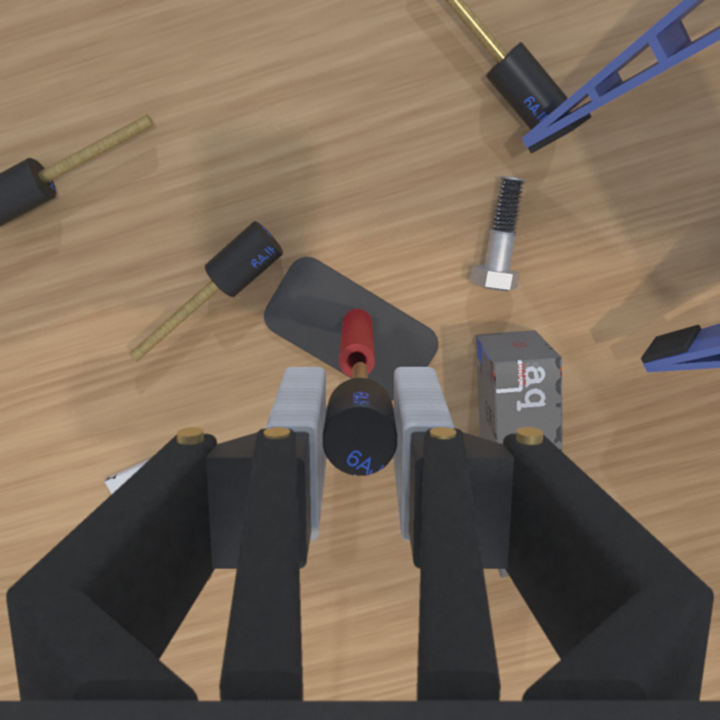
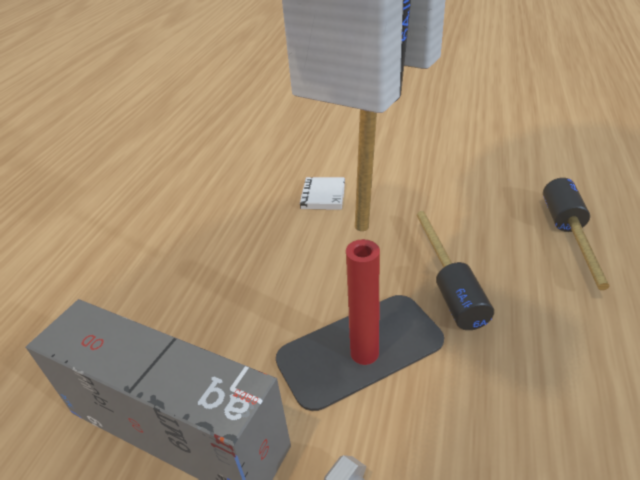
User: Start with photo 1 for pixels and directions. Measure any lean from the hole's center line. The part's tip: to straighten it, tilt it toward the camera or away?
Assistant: Toward, by 3.7°.
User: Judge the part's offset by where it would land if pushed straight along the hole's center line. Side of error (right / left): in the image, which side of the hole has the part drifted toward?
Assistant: Right
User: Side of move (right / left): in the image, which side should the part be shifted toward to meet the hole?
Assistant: Left
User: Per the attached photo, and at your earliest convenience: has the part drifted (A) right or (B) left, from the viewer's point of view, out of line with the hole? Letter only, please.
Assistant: A
